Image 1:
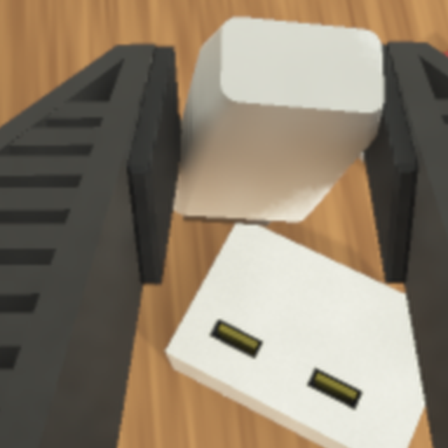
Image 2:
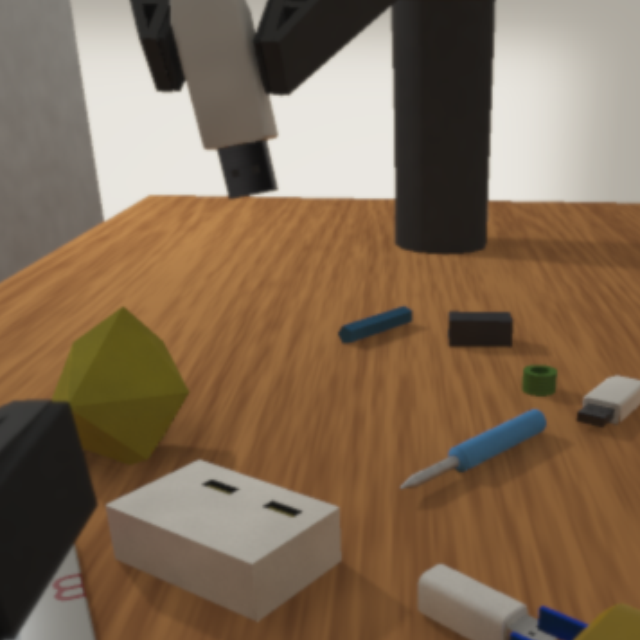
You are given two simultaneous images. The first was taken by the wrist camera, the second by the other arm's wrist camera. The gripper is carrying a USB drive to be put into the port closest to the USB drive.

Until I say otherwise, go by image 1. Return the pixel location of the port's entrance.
[236, 338]
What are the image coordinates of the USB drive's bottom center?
[226, 208]
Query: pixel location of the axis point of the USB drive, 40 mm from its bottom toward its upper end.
[288, 91]
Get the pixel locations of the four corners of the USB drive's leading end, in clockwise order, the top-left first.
[183, 190], [268, 195], [268, 226], [182, 221]
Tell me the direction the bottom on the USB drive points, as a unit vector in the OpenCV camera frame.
[-0.19, 0.36, 0.91]
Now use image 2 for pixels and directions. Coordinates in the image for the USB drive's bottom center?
[254, 195]
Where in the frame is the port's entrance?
[282, 508]
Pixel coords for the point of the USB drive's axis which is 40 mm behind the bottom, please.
[211, 17]
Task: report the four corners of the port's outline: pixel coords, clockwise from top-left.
[261, 506], [272, 500], [303, 511], [293, 517]
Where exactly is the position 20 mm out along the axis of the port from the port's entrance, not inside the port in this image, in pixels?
[278, 447]
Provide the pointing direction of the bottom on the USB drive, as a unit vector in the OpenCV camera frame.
[0.17, 0.92, 0.35]
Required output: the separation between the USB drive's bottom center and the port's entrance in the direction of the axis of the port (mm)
87.8 mm
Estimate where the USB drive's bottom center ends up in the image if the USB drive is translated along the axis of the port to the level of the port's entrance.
[277, 503]
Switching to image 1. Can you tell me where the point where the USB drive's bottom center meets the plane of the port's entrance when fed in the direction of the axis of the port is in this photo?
[245, 351]
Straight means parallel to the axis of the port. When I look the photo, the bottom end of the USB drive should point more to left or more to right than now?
right
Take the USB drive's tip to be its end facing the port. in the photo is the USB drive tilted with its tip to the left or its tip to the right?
left
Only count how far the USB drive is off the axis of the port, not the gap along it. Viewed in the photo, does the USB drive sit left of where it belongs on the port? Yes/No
No
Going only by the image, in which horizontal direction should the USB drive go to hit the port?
Leftward
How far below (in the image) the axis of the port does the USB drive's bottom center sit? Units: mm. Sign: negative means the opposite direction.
+3.0
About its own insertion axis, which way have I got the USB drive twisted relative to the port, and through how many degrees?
Counterclockwise, through 27 degrees.
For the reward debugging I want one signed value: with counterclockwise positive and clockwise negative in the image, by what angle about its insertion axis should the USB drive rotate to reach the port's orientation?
-27°
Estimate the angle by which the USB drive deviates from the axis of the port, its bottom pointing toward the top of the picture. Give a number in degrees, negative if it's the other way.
+5
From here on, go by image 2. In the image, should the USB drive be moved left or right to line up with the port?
Right
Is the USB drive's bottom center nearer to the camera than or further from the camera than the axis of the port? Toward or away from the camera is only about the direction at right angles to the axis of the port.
Further
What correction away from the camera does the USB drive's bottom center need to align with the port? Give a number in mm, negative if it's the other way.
-3.5
